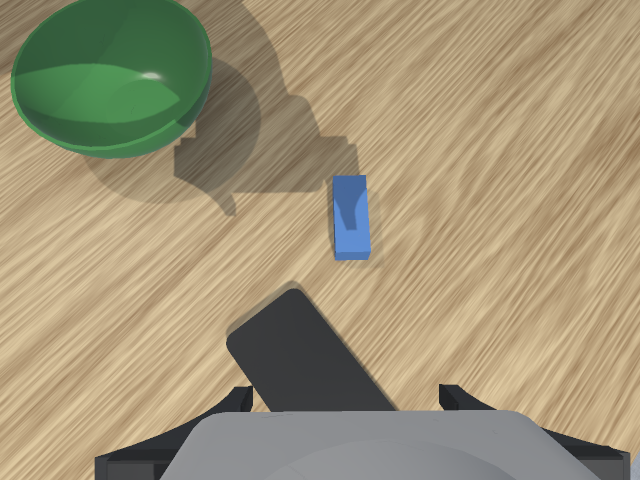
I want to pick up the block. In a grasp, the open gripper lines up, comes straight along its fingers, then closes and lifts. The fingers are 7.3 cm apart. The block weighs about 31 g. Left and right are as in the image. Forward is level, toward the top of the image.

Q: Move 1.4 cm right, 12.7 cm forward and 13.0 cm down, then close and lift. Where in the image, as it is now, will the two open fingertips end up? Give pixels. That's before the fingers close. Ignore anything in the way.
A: (304, 220) and (396, 219)

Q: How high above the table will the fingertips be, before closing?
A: 0.8 cm

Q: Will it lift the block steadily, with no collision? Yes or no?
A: Yes
